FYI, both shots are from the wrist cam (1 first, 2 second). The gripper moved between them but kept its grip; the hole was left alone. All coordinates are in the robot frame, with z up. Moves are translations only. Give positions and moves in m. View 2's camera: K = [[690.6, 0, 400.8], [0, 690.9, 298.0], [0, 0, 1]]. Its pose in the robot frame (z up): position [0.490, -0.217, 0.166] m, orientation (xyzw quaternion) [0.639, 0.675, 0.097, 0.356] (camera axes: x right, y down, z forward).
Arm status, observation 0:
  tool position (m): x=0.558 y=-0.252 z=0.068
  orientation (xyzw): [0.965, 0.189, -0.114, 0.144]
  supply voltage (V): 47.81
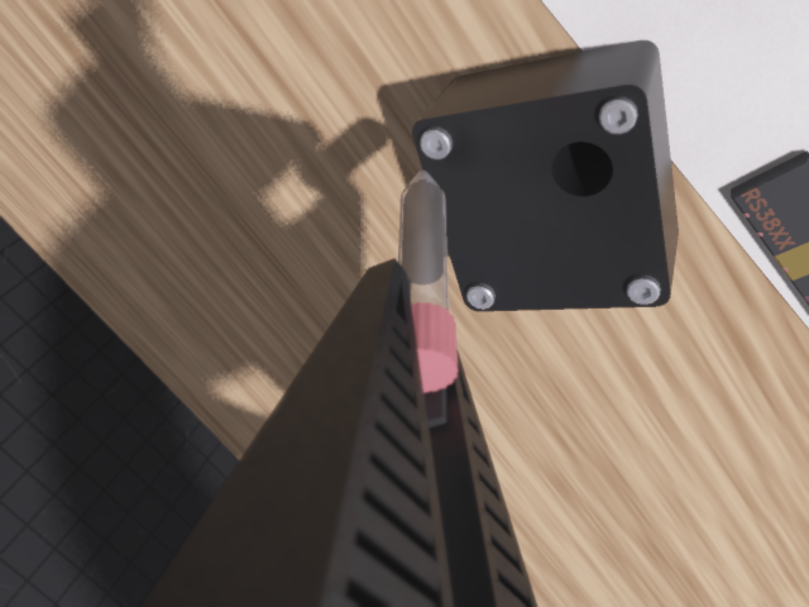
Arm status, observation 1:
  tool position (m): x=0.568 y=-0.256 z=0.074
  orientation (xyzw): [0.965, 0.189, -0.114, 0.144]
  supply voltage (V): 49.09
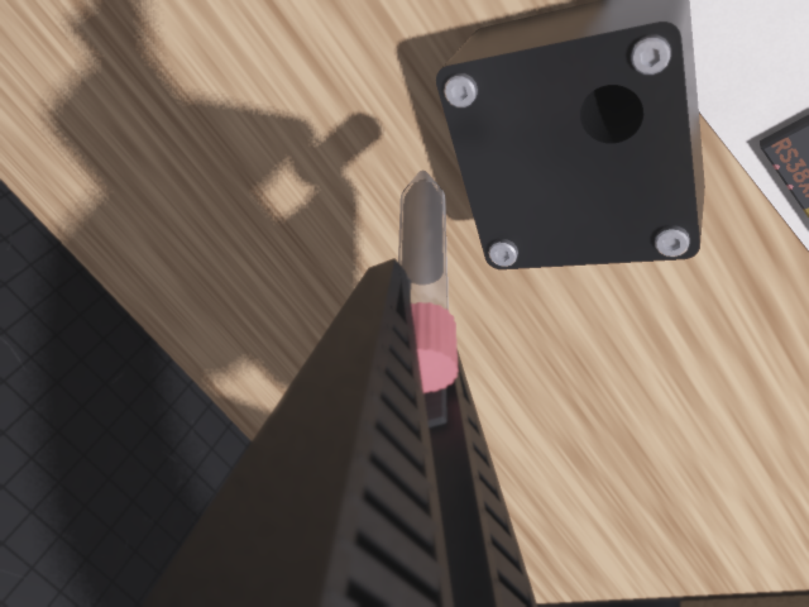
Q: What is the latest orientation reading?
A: [0.965, 0.189, -0.114, 0.144]

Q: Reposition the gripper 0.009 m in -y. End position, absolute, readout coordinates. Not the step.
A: x=0.568 y=-0.265 z=0.074

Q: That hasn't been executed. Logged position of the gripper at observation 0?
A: x=0.558 y=-0.252 z=0.068

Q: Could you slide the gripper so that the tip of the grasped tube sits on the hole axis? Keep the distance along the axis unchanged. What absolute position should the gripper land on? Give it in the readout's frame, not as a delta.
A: x=0.556 y=-0.219 z=0.074
